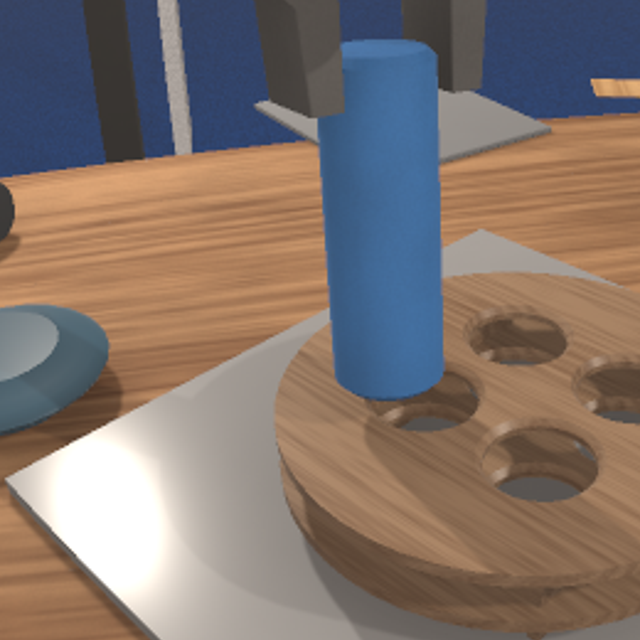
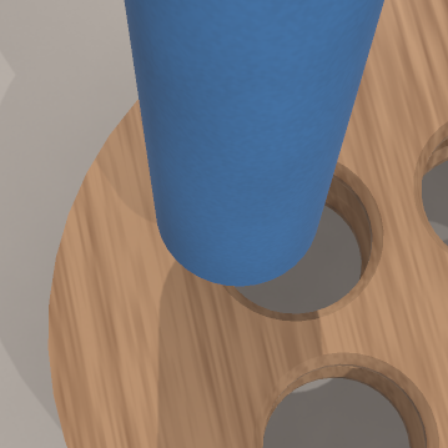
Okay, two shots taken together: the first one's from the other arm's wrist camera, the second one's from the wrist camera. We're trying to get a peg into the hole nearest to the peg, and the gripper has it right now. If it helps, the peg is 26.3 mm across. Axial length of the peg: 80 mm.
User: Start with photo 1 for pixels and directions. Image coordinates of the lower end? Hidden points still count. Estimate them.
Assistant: (389, 377)

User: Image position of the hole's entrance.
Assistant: (425, 393)

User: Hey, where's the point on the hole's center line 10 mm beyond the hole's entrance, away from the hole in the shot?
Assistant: (424, 360)

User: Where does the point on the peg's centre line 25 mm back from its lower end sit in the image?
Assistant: (385, 282)

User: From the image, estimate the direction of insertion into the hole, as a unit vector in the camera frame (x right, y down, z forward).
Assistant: [0.02, 0.85, 0.52]

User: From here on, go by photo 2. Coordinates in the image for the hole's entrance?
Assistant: (294, 234)

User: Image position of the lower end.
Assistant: (237, 214)

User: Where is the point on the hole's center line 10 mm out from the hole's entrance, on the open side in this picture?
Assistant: (296, 215)

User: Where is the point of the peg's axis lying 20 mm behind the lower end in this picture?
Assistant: (241, 153)

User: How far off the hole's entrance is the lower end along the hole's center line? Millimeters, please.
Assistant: 8 mm

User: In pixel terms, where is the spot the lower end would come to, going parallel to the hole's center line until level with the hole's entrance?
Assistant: (238, 230)

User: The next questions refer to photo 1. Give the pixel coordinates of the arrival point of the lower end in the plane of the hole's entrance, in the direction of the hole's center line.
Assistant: (390, 405)

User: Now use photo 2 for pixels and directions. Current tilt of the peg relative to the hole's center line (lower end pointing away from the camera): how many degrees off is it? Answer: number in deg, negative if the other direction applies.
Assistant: -6

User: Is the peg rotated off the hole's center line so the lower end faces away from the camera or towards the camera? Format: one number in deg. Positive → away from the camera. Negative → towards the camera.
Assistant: -6

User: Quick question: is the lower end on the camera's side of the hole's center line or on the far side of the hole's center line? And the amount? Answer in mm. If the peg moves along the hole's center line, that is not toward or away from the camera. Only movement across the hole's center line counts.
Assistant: 0 mm

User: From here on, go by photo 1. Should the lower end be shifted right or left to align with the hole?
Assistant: Right

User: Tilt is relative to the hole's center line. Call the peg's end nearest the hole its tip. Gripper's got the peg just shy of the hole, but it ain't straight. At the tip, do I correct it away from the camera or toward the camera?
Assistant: Away

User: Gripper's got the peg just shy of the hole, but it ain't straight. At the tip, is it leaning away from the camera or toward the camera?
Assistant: Toward
